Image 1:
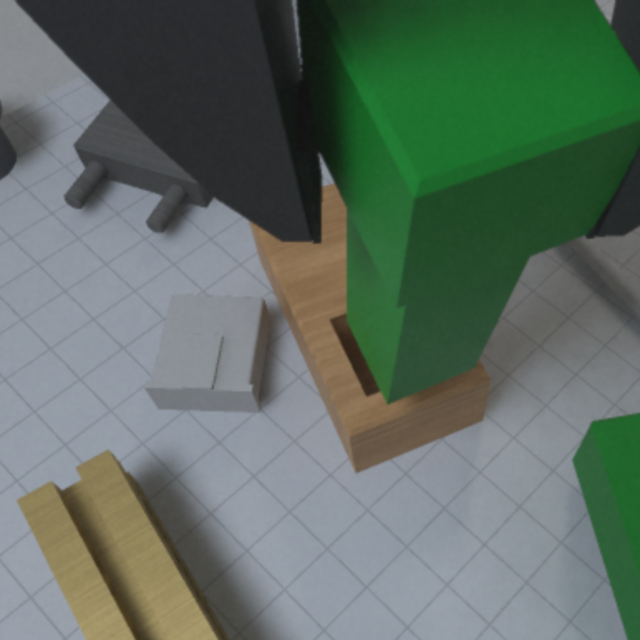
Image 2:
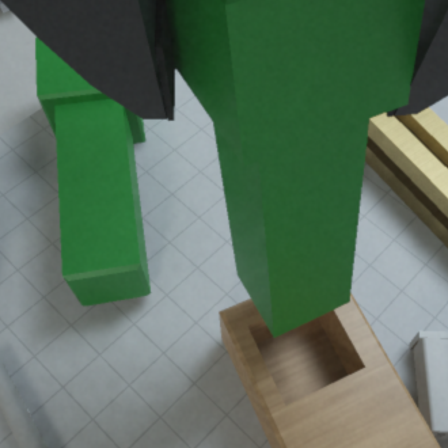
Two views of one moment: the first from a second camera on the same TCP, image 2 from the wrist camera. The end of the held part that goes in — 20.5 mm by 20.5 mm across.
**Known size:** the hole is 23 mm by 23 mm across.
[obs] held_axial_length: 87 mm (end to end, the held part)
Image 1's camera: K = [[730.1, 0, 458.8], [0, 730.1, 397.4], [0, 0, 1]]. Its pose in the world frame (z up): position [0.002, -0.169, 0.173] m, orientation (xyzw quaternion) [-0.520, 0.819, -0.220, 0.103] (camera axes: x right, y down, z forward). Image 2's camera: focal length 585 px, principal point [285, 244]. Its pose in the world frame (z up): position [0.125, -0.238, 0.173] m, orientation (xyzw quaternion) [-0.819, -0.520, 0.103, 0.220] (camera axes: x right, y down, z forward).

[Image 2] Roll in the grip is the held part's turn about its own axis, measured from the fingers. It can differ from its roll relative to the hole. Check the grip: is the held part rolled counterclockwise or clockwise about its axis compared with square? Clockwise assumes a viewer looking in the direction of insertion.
counterclockwise
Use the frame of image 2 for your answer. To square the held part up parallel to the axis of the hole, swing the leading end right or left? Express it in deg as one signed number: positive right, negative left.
-7
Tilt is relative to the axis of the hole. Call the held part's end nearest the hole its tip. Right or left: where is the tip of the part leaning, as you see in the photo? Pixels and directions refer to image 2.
right
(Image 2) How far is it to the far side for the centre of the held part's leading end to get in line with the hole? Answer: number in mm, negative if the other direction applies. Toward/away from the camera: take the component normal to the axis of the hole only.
-8.6
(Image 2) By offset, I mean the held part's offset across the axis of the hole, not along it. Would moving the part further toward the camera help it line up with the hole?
Yes
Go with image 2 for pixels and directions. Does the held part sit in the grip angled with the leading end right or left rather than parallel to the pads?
right
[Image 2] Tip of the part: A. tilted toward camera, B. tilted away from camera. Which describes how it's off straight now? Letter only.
A
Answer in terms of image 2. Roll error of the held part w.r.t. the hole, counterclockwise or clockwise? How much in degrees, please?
counterclockwise, 1°
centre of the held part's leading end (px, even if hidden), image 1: [410, 346]
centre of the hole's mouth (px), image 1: [392, 340]
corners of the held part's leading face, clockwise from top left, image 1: [354, 325], [430, 295], [466, 367], [389, 399]
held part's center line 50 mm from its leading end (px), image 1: [438, 224]
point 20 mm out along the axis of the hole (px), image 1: [391, 289]
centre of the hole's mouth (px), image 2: [305, 346]
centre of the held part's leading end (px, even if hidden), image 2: [292, 290]
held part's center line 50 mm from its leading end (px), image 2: [287, 136]
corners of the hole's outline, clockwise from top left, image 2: [247, 325], [324, 292], [365, 367], [285, 405]
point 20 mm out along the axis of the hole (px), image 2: [313, 319]
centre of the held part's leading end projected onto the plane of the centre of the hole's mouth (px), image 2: [288, 310]
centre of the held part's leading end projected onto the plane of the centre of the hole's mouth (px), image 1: [410, 376]
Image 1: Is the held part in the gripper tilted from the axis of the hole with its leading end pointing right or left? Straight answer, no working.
left
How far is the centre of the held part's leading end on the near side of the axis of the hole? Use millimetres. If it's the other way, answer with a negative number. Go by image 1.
10.0
